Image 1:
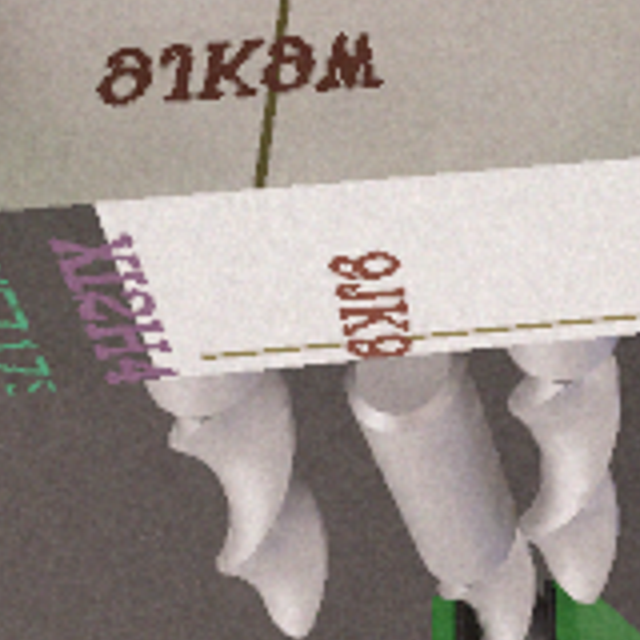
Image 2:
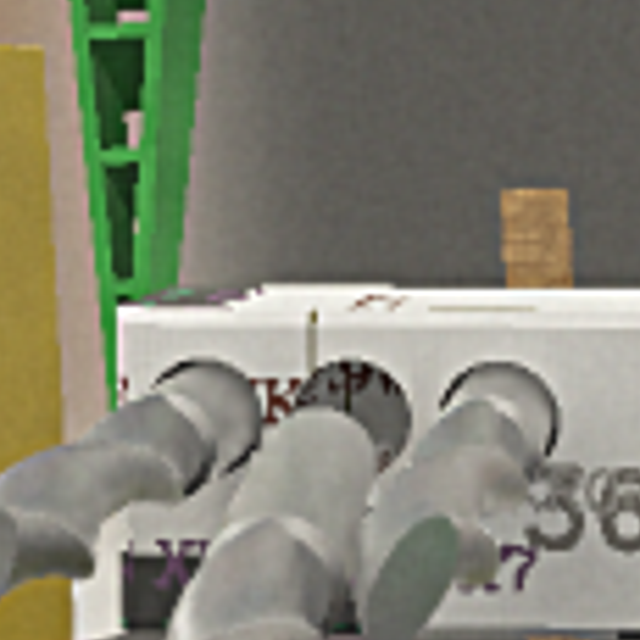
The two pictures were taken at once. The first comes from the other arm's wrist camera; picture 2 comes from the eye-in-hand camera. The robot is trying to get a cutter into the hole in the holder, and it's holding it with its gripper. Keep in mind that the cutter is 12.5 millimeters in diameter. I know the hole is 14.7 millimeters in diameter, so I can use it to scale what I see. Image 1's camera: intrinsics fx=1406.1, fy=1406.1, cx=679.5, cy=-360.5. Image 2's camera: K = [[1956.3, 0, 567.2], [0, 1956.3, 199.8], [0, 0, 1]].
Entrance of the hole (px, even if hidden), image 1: [369, 229]
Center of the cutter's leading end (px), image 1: [403, 365]
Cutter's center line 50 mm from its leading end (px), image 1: [472, 540]
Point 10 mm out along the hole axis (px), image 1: [379, 286]
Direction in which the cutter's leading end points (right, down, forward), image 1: [-0.06, -0.77, -0.63]
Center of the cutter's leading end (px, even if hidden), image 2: [319, 463]
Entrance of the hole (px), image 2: [350, 420]
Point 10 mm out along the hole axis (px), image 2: [336, 434]
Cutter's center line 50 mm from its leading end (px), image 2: [266, 601]
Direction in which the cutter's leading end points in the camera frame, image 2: [-0.04, -0.09, 1.00]
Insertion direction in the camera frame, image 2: [0.05, -0.05, 1.00]
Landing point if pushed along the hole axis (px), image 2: [358, 422]
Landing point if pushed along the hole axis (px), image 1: [379, 226]
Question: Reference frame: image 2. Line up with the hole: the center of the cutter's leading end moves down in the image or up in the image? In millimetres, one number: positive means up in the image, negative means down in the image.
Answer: 0
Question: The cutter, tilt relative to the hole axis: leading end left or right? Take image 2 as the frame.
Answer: Left
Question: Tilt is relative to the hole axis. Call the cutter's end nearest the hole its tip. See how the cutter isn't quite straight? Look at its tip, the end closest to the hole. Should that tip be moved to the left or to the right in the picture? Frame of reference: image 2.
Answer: Right
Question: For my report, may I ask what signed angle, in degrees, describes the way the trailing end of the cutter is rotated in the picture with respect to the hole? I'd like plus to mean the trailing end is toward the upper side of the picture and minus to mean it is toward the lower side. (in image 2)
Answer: -2°
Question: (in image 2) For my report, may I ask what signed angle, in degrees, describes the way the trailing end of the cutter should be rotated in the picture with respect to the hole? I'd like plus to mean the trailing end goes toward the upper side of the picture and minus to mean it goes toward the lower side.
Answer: +2°
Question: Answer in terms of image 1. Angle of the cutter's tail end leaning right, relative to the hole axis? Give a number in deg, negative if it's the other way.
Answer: 6
